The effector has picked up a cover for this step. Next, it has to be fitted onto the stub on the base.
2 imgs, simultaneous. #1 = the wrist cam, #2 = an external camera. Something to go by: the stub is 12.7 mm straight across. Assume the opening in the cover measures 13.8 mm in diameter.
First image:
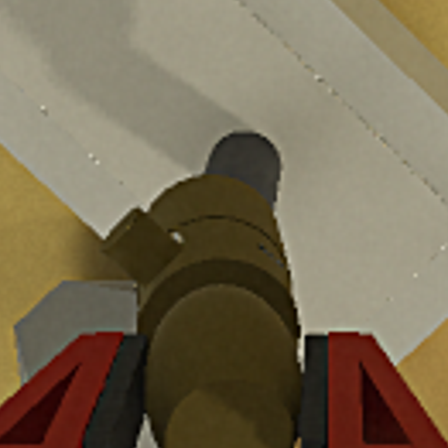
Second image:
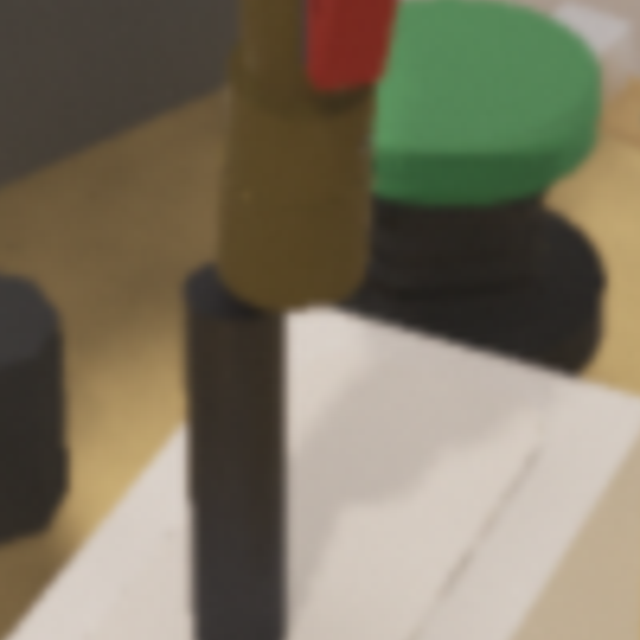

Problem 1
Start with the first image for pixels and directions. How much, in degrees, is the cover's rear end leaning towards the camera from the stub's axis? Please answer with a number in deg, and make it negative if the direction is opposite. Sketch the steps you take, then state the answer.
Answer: Leading end at (209, 241)
50 mm back along its center line: (228, 423)
If it were straight, that would be at (154, 428)
The difference has a component of 21.4 px towards the camera
At about 9.9 px/mm, that's 21.4 / 9.9 = 2.2 mm
Its rear end leans asin(2.2 / 50) = 3° that way, so its leading end points away from the camera
Answer: 3
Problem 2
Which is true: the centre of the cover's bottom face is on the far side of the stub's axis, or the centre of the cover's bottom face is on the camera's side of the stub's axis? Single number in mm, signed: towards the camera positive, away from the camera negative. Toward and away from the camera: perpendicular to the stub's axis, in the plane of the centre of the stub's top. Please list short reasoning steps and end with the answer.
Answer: The first image: leading end at (209, 241), stub at (213, 288)
The second image: leading end at (290, 262), stub at (233, 289)
Let g be the gap along the axis, d the offset away from the first image's camera, and s the offset to the right in the first image
s ≈ -2.1 mm
In the first image it looks -5.6 mm out along the axis: 0.39 g + 0.92 d + 0.01 s = -5.6
In the second image it looks 3.2 mm out along the axis: 0.81 g - 0.03 d - 0.59 s = 3.2
Solving: g = 2.2 mm, d = -7.0 mm
Answer: 7.0
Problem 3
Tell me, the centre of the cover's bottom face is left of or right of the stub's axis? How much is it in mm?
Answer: left, 2.1 mm
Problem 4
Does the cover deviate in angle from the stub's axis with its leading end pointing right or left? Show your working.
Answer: Leading end at (209, 241)
50 mm back along its center line: (228, 423)
If it were straight, that would be at (154, 428)
The difference has a component of 69.3 px right
At about 10.8 px/mm, that's 69.3 / 10.8 = 6.4 mm
Its rear end leans asin(6.4 / 50) = 7° that way, so its leading end points left
Answer: left
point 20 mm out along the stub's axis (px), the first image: (196, 352)
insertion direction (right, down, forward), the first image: [0.01, -0.21, 0.98]
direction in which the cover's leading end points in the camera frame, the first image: [-0.13, -0.20, 0.97]
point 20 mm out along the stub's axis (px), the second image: (231, 151)
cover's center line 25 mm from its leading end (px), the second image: (300, 103)
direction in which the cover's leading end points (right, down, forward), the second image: [-0.03, 0.75, 0.66]
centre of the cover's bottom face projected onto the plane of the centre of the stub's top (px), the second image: (290, 276)
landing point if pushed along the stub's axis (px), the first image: (211, 235)
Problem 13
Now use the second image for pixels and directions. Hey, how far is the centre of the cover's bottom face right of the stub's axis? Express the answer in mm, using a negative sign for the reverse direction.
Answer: 6.9
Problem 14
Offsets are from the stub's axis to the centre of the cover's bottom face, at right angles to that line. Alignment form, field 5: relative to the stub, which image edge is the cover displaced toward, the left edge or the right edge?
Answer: Right edge
